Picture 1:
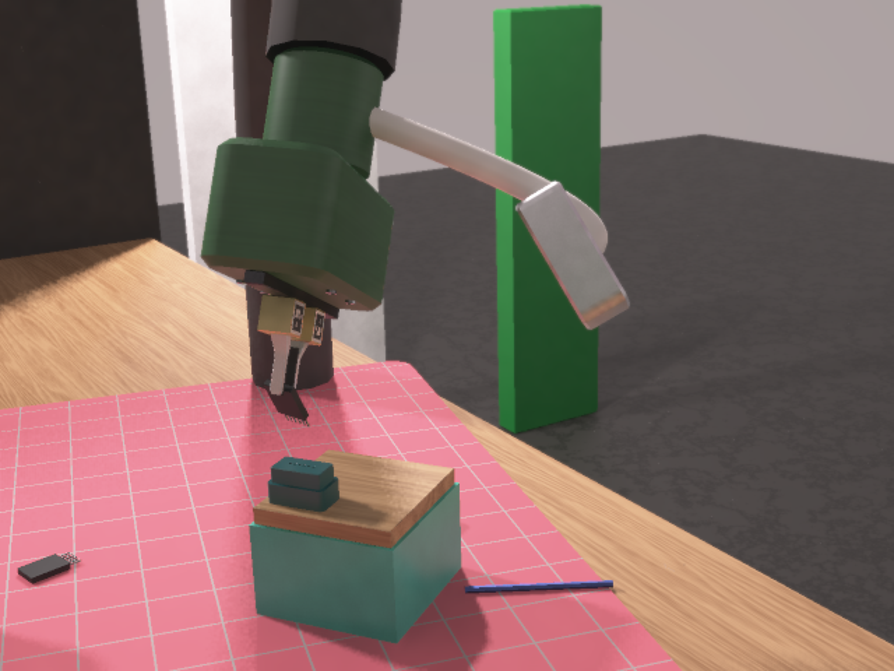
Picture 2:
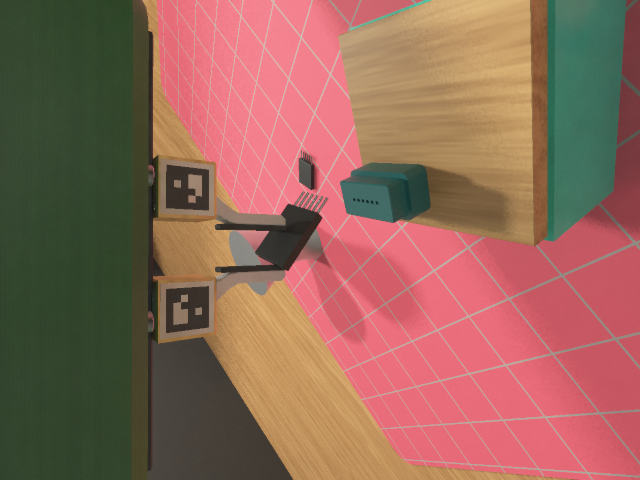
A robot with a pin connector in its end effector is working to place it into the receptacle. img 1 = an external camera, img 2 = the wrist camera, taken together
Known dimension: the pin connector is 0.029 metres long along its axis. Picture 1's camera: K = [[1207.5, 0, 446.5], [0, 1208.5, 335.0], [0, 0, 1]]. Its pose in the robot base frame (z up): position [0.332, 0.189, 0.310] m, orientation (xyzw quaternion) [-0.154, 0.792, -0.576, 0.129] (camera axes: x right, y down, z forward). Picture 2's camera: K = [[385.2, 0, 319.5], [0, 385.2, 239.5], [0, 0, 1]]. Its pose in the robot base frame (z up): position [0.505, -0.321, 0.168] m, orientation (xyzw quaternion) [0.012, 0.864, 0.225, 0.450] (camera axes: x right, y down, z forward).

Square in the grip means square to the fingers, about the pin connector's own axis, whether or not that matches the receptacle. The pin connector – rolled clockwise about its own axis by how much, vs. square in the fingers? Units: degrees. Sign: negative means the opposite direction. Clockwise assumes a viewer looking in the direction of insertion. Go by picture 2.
29
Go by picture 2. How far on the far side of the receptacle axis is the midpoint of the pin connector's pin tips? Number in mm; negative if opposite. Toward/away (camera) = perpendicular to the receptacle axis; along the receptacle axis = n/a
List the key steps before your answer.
Picture 2: tip at x=315, y=194, receptacle at x=365, y=201
Picture 1: tip at x=298, y=422, receptacle at x=301, y=465
Let g be the gap along the axis, d the offset away from picture 2's camera, and s the offset downward in picture 2
s ≈ -10.1 mm
In picture 2 it looks 15.2 mm out along the axis: 0.79 g + 0.62 d + 0.03 s = 15.2
In picture 1 it looks -0.3 mm across the axis (right is positive): -0.98 d - 0.18 s = -0.3
Solving: g = 17.9 mm, d = 2.2 mm
Answer: 2.2
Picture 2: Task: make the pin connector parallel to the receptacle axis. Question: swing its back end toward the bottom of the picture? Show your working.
Tip at x=315, y=194
20 mm back along its center line: x=285, y=239
If it were straight, that would be at x=269, y=214
The difference has a component of 29.3 px toward the bottom of the picture
At about 2.89 px/mm, that's 29.3 / 2.89 = 10.1 mm
Its back end leans asin(10.1 / 20) = 30° that way, so its tip points toward the top of the picture
Answer: no
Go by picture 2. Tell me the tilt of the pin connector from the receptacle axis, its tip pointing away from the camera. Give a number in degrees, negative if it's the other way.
-12
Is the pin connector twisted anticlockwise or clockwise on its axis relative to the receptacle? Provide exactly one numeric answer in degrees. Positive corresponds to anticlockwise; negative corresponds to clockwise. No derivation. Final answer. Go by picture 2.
-9
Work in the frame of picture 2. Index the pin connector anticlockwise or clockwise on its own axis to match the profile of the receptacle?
anticlockwise
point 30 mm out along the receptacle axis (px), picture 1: x=297, y=407
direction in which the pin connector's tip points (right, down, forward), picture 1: [0.23, 0.65, 0.73]
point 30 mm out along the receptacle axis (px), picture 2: x=303, y=231
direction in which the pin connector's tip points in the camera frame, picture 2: [0.53, -0.82, 0.22]
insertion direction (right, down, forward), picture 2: [0.77, -0.40, 0.49]
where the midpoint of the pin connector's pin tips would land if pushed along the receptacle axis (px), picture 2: x=351, y=178
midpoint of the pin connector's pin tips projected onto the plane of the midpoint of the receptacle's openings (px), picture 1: x=300, y=456
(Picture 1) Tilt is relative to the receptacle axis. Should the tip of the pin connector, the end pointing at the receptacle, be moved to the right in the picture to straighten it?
No
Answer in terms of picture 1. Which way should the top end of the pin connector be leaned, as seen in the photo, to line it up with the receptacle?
Right
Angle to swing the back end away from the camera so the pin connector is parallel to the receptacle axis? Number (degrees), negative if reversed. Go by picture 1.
29
